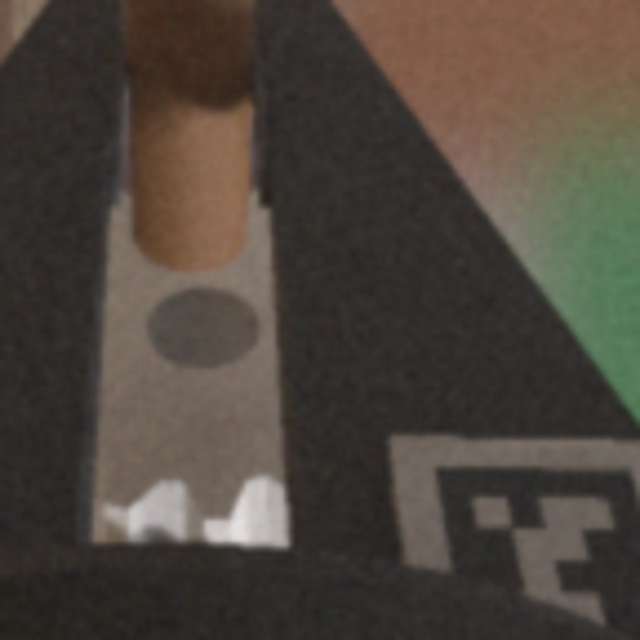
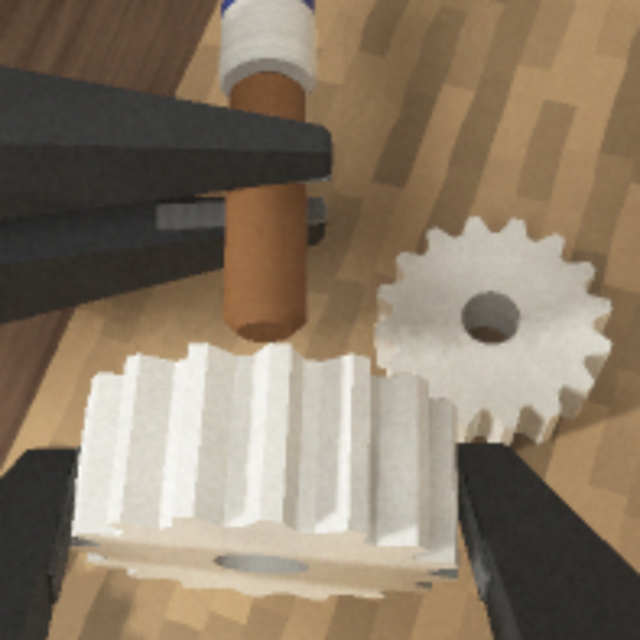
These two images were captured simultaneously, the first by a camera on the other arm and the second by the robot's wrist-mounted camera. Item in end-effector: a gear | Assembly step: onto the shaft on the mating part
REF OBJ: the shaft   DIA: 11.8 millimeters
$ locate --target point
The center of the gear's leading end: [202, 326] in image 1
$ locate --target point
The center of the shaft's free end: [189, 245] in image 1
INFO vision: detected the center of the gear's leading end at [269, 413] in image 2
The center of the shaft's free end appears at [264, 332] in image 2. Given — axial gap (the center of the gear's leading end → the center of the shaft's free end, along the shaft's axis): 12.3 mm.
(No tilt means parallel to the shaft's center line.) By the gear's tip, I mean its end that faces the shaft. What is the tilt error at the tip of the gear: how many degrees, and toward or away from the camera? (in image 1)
3° away from the camera
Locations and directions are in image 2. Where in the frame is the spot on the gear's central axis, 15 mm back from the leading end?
[263, 523]
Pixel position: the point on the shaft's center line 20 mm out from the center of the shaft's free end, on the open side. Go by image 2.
[263, 472]
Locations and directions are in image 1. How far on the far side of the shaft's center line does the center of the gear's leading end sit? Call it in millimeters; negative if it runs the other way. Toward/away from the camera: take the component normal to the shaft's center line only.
0.8
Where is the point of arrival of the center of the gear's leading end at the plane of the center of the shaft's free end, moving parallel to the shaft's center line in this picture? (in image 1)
[203, 239]
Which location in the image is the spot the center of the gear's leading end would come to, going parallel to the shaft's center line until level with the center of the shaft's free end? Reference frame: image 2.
[270, 328]
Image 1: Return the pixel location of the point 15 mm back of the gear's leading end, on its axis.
[205, 430]
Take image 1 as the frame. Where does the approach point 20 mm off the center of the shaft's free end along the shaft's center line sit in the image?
[189, 384]
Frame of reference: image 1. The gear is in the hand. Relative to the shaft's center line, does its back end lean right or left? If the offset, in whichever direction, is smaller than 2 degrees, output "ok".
ok
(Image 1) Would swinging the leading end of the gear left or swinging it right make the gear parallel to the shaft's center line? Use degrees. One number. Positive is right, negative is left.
1
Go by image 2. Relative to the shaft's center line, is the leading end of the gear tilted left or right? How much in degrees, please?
3 degrees right
